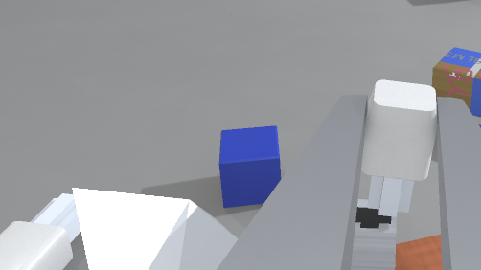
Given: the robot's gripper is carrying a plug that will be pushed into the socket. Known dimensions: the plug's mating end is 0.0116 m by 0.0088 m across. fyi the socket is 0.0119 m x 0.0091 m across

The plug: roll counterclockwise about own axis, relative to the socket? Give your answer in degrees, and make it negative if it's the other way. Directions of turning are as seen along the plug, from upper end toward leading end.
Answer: 0
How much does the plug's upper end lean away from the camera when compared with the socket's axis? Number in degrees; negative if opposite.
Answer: -8
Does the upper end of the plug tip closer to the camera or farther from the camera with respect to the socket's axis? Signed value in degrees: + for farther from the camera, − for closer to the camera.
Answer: -8
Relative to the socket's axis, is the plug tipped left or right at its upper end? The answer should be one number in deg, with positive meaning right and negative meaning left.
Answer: 5
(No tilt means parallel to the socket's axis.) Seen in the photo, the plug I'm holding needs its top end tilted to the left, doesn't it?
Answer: Yes
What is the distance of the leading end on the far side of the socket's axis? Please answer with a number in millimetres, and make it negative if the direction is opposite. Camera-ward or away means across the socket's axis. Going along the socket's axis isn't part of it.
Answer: 0
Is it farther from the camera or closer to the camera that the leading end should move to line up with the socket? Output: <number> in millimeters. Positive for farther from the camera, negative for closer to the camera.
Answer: 0
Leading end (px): [388, 202]
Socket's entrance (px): [370, 215]
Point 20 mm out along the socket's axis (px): [371, 156]
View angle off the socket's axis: 51°
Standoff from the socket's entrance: 5 mm
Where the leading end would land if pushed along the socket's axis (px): [387, 215]
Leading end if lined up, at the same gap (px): [370, 201]
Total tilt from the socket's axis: 10°
